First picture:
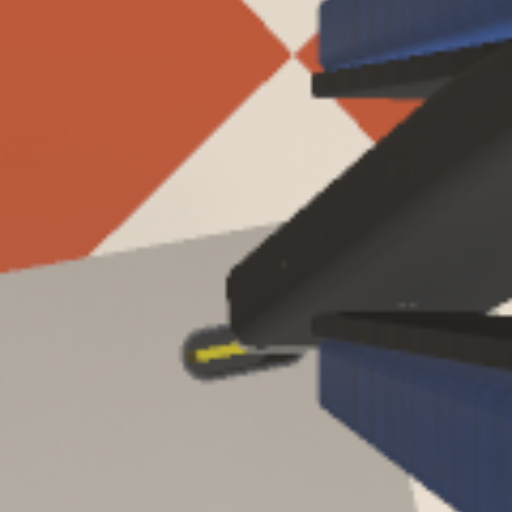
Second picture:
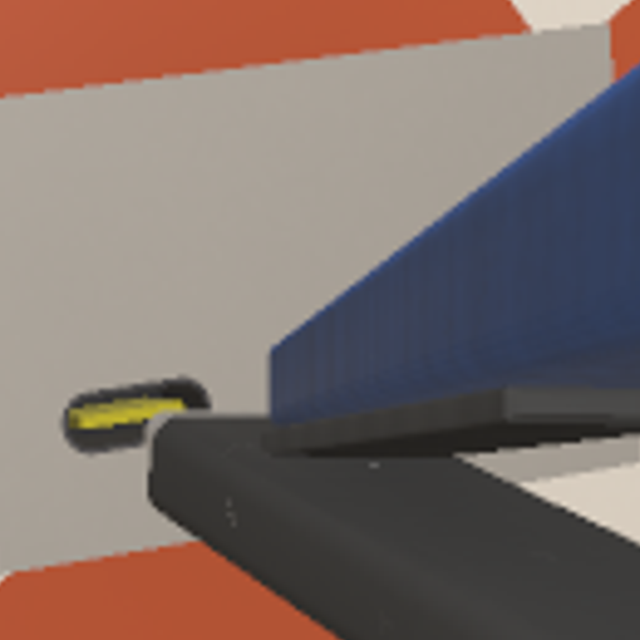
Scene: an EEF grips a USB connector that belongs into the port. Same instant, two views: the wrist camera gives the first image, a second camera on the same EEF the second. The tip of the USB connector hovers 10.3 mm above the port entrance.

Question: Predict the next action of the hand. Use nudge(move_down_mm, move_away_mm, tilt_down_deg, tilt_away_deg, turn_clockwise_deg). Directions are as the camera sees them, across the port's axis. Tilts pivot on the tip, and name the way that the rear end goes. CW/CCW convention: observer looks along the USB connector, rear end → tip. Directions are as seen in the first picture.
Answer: nudge(0.5, 0.5, 11, 0, -10)

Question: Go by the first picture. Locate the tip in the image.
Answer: x=293, y=333

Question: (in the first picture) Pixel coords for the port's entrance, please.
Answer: x=245, y=347

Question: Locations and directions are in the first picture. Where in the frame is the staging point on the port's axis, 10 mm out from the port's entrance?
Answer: x=299, y=340

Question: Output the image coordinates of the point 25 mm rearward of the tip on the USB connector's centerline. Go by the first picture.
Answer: x=458, y=220

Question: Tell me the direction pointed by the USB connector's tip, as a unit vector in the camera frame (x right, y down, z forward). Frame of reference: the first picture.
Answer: [-0.17, 0.30, 0.94]

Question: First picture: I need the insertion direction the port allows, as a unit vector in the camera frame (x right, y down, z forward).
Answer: [-0.20, 0.12, 0.97]

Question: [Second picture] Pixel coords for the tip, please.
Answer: x=212, y=432

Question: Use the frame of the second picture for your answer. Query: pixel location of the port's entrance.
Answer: x=137, y=415

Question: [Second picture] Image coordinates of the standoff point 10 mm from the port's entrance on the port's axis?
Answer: x=201, y=423

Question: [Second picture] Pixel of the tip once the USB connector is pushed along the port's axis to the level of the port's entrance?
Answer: x=145, y=423

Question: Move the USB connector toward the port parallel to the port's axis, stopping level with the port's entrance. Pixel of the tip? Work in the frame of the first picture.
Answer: x=238, y=340
